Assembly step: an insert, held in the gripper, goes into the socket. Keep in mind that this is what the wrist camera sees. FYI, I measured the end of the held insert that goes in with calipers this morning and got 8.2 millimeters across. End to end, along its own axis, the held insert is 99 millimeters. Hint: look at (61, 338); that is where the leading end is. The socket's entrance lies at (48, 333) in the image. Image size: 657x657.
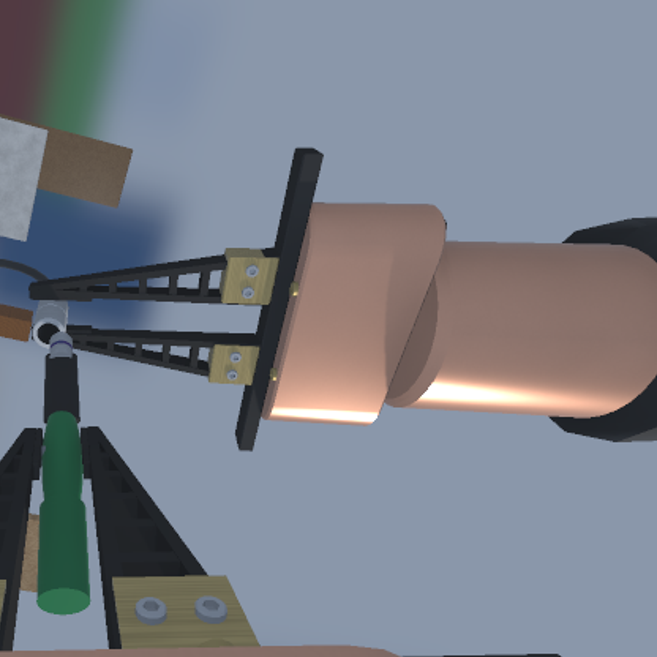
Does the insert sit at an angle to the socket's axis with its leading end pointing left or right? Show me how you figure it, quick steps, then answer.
Leading end at (61, 338)
50 mm back along its center line: (62, 438)
If it were straight, that would be at (50, 421)
The difference has a component of 14.1 px right
At about 3.53 px/mm, that's 14.1 / 3.53 = 4.0 mm
Its tail end leans asin(4.0 / 50) = 5° that way, so its leading end points left
Answer: Left
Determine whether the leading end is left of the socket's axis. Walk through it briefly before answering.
Leading end at (61, 338), socket at (48, 333)
Gap along the axis ≈ 2.9 mm
Pushed straight in, it lands at (61, 334)
Its miss has a component of 12.7 px right
Scale that way ≈ 2.75 px/mm
Offset = 12.7 / 2.75 = 4.6 mm
Answer: No
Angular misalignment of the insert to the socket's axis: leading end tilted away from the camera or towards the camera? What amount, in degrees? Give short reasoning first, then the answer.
Leading end at (61, 338)
50 mm back along its center line: (62, 438)
If it were straight, that would be at (50, 421)
The difference has a component of 16.0 px away from the camera
At about 2.79 px/mm, that's 16.0 / 2.79 = 5.7 mm
Its tail end leans asin(5.7 / 50) = 7° that way, so its leading end points towards the camera
Answer: Towards, 7 degrees
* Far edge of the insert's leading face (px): (59, 345)
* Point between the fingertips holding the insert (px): (61, 435)
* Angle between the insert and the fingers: 24 degrees
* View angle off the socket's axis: 28 degrees
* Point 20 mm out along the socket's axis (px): (44, 361)
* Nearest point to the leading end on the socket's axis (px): (48, 337)
